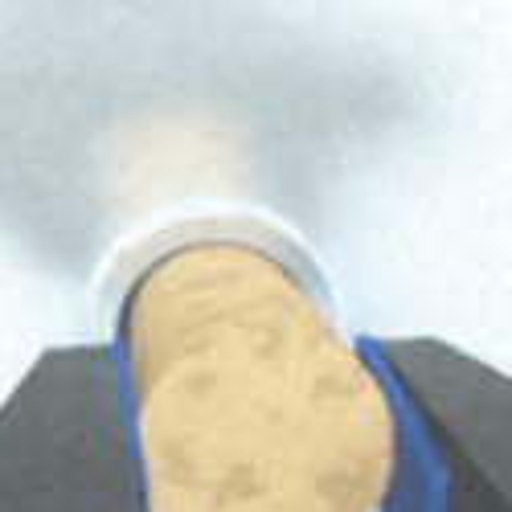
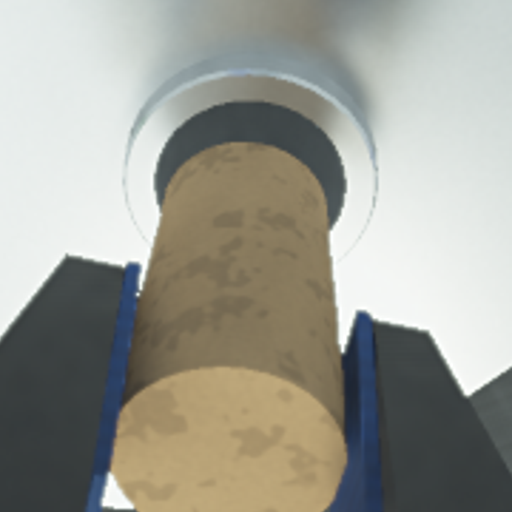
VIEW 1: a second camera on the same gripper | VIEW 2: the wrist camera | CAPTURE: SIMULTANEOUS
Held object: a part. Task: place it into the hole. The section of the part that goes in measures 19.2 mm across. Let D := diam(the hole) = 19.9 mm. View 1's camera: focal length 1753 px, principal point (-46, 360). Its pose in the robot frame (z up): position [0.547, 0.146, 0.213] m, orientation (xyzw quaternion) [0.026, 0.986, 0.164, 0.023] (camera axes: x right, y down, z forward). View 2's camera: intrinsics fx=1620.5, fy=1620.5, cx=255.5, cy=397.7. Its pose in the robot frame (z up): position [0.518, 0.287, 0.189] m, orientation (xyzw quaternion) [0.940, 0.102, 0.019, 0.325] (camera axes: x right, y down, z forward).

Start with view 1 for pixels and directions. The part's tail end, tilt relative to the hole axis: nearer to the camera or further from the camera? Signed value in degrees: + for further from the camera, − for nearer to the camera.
-3

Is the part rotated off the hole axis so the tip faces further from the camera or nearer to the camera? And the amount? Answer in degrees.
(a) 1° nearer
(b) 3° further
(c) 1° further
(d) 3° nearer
b

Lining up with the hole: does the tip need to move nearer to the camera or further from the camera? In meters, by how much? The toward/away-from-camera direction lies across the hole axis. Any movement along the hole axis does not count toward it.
0.0016 m further

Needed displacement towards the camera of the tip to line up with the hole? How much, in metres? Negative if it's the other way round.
-0.0016
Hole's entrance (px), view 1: (213, 336)
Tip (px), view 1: (216, 327)
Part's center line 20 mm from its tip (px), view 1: (238, 387)
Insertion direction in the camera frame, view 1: [0.04, -0.33, 0.94]
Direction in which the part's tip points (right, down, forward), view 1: [0.04, -0.28, 0.96]
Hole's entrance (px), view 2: (250, 187)
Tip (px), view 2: (245, 212)
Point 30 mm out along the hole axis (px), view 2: (238, 362)
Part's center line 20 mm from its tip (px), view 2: (236, 333)
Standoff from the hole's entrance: 0.0022 m
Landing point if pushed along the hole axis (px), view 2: (245, 201)
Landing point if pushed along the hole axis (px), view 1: (213, 320)

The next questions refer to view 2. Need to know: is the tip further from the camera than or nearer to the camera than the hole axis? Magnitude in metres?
0.0017 m further

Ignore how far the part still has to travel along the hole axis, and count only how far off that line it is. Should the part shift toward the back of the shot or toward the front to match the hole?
Toward the front
